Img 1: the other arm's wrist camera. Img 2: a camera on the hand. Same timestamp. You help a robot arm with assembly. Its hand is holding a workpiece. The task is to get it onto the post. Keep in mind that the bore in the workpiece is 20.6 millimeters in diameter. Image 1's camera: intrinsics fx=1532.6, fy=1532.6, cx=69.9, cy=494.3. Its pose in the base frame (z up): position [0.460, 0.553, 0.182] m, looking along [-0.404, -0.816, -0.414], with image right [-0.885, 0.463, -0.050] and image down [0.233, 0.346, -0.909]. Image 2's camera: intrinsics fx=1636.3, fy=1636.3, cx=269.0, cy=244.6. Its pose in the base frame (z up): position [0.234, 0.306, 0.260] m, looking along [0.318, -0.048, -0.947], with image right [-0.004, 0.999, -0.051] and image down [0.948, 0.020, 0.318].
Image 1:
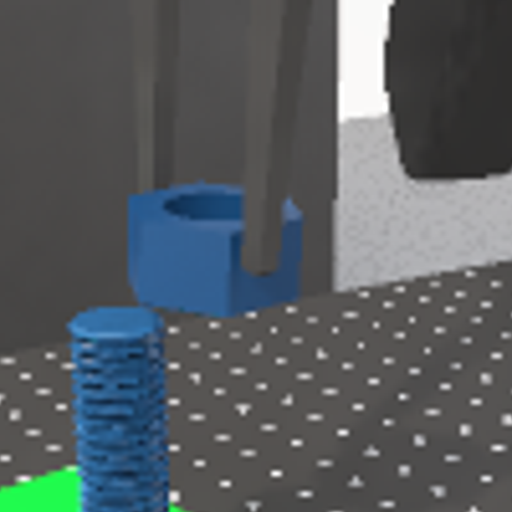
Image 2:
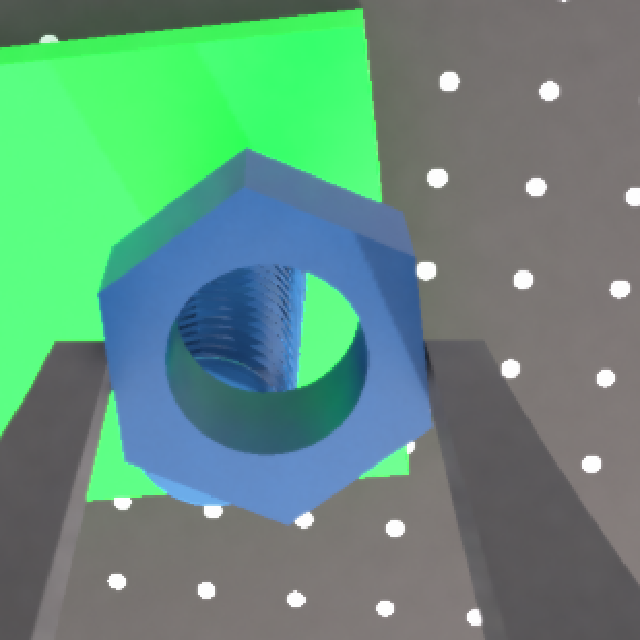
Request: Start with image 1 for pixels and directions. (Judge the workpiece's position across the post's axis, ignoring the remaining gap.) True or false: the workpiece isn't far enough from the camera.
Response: False
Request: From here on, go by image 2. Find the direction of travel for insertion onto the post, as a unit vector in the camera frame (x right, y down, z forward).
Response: [0.05, -0.32, 0.95]
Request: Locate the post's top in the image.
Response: [209, 435]
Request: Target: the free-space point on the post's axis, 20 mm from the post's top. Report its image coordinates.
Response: [192, 515]
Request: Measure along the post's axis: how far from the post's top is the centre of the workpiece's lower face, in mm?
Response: 5.0 mm
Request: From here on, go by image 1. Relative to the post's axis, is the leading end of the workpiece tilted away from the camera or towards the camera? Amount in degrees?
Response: away, 2°
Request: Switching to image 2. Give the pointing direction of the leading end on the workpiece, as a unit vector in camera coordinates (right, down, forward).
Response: [0.00, -0.29, 0.96]
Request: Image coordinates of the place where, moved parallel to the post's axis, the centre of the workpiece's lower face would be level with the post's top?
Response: [269, 291]
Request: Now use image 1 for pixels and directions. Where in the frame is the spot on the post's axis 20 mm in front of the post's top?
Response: [112, 223]
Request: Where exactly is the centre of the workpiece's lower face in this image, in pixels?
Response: [210, 288]
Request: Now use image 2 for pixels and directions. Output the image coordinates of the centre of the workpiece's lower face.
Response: [267, 306]
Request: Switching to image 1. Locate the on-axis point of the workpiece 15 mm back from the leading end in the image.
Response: [213, 216]
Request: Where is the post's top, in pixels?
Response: [116, 319]
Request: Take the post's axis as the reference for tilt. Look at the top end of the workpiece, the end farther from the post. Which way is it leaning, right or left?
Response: Right
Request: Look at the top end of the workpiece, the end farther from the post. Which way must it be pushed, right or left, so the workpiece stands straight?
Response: Left
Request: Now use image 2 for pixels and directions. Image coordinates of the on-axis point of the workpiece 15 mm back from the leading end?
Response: [266, 354]
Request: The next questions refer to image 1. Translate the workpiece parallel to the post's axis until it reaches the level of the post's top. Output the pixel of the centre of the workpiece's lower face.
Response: [211, 311]
